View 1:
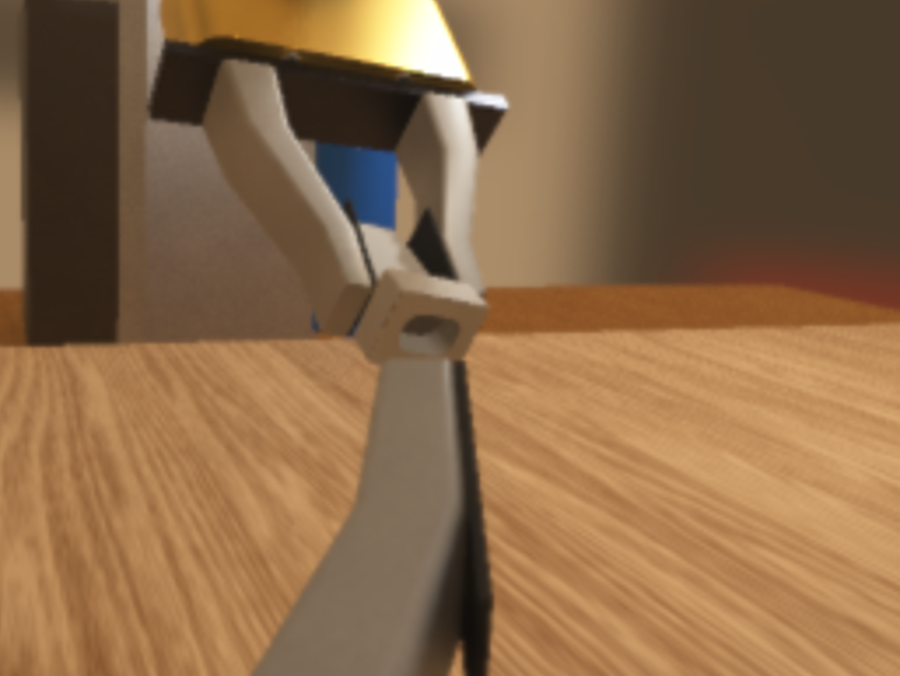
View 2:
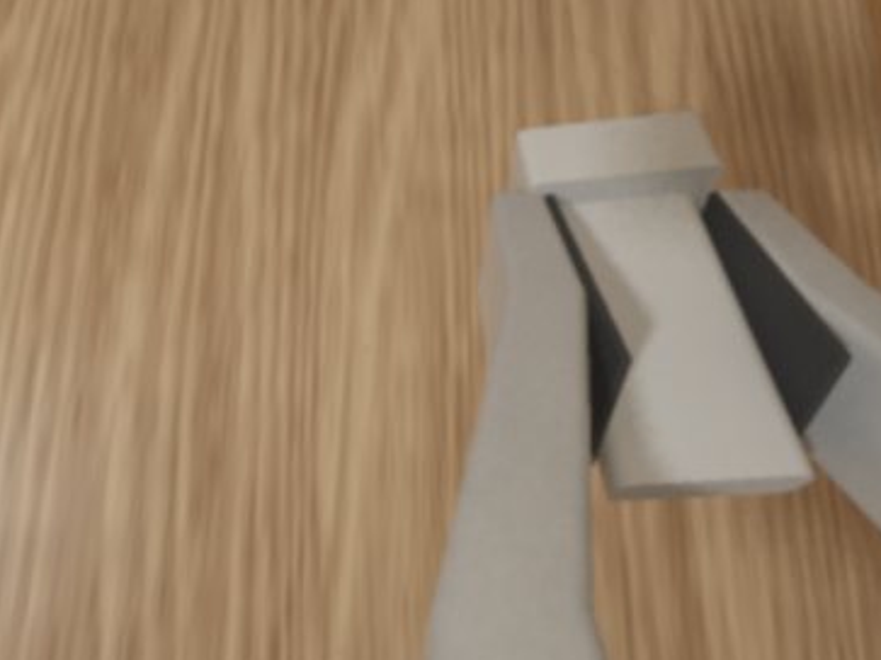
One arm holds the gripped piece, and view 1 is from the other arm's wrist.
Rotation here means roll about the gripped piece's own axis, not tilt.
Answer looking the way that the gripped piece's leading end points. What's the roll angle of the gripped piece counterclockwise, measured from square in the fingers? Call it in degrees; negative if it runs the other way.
7.7
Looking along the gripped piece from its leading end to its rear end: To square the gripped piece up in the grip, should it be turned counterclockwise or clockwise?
Counterclockwise
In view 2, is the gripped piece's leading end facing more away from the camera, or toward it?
Away
